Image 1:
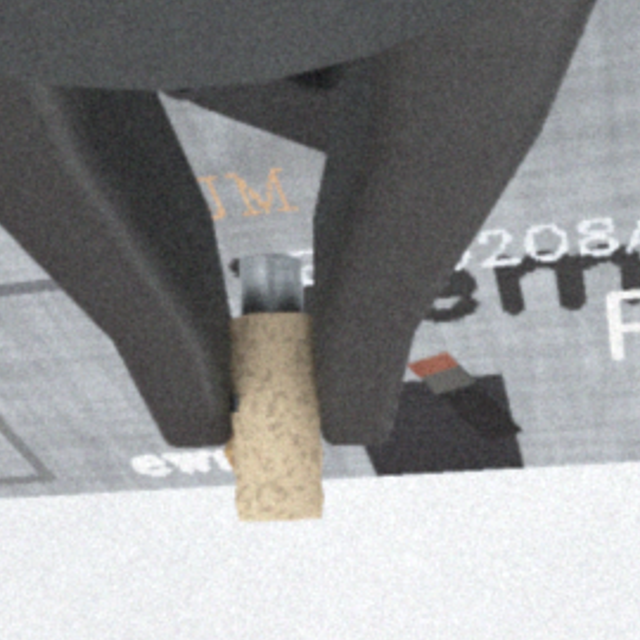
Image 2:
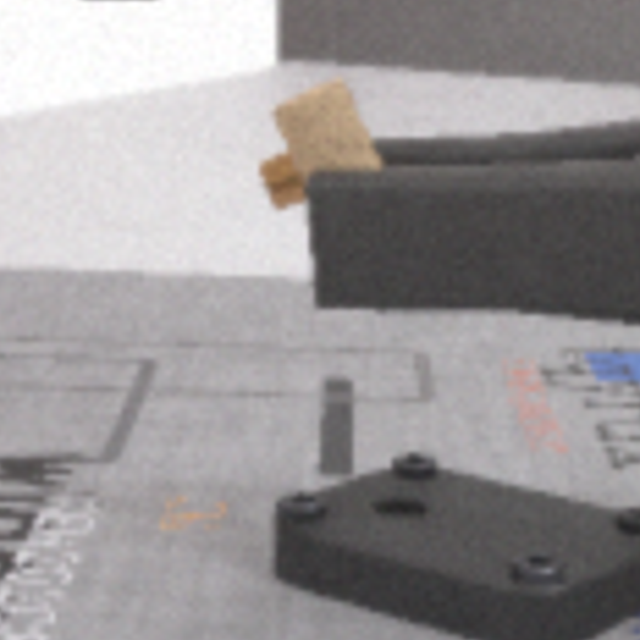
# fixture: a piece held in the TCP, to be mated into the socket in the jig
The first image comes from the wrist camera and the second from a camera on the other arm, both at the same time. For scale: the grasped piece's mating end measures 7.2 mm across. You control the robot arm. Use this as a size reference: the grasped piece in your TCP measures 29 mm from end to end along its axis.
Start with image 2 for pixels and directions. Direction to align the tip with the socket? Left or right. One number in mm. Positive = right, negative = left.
1.1
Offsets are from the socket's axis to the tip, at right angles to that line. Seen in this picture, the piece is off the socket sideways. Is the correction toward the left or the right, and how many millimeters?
Toward the right, 1.1 mm
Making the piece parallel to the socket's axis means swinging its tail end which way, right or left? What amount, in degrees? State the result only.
26° right
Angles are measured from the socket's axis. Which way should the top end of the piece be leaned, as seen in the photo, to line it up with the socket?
Right
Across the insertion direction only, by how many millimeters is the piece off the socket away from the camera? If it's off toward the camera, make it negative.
+2.8 mm
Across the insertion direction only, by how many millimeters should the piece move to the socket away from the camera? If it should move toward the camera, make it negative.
-2.8 mm
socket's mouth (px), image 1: [312, 65]
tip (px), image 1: [270, 260]
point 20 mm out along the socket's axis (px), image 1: [297, 202]
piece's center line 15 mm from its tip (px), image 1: [275, 394]
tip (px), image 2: [400, 302]
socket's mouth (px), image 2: [400, 507]
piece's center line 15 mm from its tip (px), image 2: [353, 197]
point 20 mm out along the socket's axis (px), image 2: [407, 359]
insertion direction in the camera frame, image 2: [-0.05, 0.97, 0.25]
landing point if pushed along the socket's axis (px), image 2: [392, 500]
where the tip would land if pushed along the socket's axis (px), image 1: [291, 75]
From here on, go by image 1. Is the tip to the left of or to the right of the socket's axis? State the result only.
left
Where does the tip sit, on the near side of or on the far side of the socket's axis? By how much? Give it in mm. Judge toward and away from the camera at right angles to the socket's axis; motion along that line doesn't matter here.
2.0 mm to the far side
